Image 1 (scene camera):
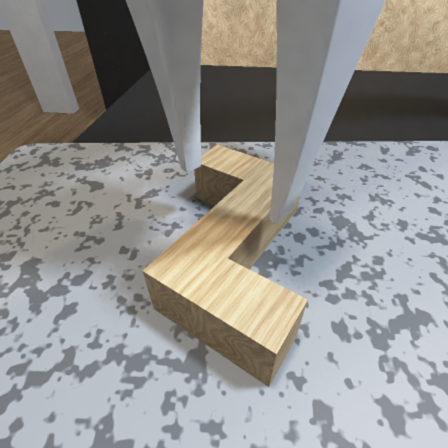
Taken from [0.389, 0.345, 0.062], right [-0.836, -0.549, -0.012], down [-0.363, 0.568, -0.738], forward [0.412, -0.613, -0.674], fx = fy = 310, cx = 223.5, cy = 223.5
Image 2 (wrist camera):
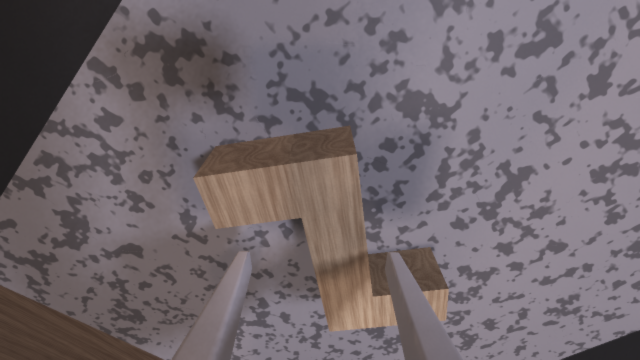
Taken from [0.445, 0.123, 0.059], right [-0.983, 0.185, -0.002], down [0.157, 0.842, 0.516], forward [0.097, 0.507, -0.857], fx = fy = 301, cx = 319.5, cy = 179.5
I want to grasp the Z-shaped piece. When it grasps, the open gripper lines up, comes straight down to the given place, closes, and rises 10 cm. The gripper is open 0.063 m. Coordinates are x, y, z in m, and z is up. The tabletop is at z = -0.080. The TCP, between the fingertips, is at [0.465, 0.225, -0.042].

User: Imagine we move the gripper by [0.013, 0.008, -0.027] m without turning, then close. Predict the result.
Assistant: A finger hits the Z-shaped piece on the way in.
